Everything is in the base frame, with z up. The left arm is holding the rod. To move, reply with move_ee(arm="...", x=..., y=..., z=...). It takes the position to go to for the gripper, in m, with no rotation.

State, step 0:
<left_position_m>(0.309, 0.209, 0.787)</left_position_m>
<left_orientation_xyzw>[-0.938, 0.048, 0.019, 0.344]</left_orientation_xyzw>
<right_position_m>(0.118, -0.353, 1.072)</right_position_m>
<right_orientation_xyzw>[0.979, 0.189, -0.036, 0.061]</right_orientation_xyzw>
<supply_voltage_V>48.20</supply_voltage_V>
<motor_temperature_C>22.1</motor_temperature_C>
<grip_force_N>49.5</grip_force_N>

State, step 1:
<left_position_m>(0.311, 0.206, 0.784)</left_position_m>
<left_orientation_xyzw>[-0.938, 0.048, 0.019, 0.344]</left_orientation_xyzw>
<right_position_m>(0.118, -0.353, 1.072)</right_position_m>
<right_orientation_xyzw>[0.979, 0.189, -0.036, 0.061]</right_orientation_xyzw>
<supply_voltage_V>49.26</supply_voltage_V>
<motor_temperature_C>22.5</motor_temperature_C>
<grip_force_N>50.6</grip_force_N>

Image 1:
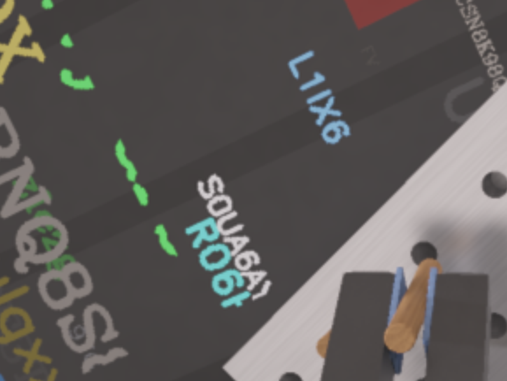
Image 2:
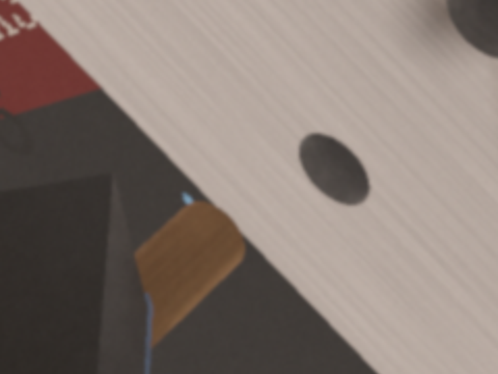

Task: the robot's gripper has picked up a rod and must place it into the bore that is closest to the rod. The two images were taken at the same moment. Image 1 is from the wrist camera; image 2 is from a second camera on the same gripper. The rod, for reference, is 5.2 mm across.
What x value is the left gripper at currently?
0.311
